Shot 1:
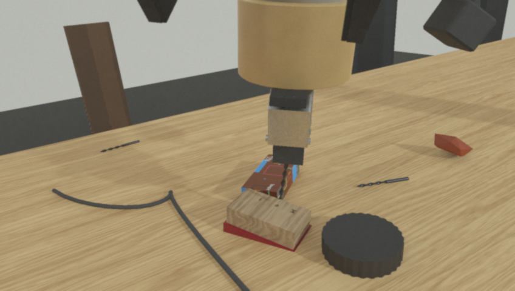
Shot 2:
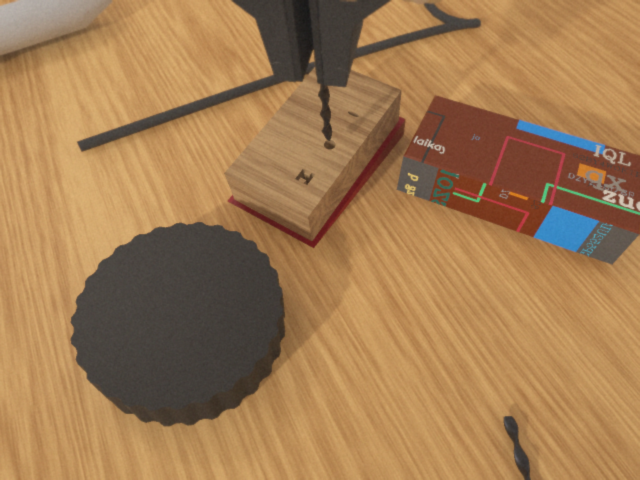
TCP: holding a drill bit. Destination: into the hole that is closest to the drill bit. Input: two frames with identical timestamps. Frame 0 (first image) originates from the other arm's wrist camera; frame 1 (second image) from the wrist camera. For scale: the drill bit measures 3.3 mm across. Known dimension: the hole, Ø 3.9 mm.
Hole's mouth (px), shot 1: (276, 205)
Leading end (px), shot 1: (280, 198)
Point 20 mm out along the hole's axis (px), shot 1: (278, 184)
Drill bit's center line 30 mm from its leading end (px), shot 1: (285, 166)
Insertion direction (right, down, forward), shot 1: [-0.05, 0.89, 0.45]
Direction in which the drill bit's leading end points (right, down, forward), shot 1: [-0.12, 0.89, 0.44]
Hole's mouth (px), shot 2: (329, 144)
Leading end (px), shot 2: (327, 136)
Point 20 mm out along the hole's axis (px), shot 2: (326, 100)
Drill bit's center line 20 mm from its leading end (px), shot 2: (323, 94)
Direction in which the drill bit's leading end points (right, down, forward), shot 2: [0.06, 0.40, 0.91]
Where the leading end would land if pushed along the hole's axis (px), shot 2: (328, 150)
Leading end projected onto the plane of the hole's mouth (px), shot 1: (279, 205)
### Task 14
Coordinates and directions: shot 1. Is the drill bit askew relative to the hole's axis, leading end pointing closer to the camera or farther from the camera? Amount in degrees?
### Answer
Closer, 1.1°
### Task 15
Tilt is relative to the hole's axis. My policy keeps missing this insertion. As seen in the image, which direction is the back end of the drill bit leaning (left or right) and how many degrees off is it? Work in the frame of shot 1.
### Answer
Right, 4.1 degrees
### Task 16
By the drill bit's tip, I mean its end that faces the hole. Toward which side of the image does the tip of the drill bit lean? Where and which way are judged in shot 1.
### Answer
Left
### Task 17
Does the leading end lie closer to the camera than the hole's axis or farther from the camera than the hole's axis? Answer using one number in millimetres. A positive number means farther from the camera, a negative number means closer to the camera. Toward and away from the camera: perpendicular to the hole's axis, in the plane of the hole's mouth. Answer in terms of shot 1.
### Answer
-0.1
